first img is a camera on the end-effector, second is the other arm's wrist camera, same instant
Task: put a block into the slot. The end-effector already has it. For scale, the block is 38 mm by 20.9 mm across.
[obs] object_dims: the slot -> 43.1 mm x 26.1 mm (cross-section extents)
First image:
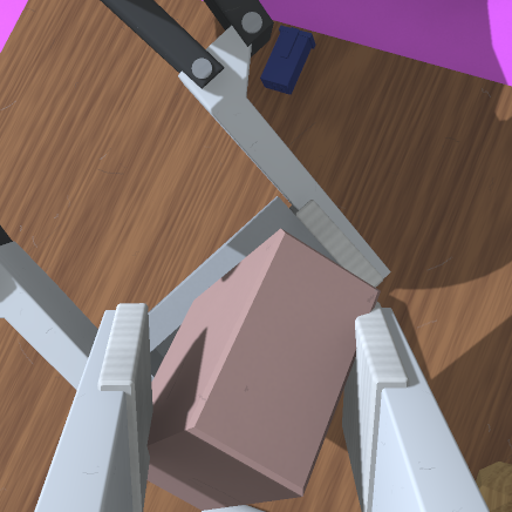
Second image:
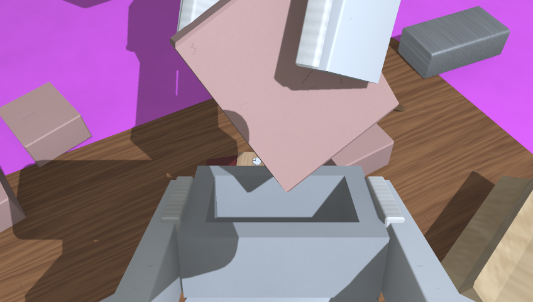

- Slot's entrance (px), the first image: (245, 341)
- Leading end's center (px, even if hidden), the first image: (196, 401)
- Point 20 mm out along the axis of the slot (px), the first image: (243, 359)
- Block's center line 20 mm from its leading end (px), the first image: (231, 384)
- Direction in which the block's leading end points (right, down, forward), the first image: [-0.38, 0.34, 0.86]
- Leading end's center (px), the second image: (328, 139)
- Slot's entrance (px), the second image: (281, 196)
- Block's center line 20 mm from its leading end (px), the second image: (291, 83)
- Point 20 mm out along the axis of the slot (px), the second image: (282, 137)
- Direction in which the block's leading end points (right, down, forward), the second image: [0.55, 0.73, 0.39]
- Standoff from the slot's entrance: 19.4 mm
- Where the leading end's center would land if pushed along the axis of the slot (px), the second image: (324, 196)
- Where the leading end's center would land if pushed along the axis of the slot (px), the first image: (203, 379)
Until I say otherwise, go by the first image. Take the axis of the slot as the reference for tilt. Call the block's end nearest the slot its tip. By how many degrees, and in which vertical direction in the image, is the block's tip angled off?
23° down
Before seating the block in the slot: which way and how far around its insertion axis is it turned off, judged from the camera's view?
counterclockwise 18°
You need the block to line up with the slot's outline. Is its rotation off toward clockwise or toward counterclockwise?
It's off toward counterclockwise.
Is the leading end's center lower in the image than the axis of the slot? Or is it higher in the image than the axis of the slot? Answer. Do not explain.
Lower
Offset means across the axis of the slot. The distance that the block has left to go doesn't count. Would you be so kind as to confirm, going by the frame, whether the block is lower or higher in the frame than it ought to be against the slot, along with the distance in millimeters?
Lower, 9.0 mm
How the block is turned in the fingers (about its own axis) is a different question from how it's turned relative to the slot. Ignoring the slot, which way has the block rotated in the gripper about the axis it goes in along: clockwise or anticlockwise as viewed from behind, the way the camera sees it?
clockwise
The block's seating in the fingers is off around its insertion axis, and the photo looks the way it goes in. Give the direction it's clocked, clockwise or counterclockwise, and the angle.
clockwise, 26°
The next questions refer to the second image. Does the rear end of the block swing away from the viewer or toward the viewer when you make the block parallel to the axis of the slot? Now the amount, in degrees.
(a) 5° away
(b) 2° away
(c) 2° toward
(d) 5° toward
a
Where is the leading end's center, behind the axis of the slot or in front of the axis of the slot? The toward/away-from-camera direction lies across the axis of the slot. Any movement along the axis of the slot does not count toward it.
Behind
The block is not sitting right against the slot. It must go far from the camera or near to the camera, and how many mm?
Near to the camera, by 1.4 mm.
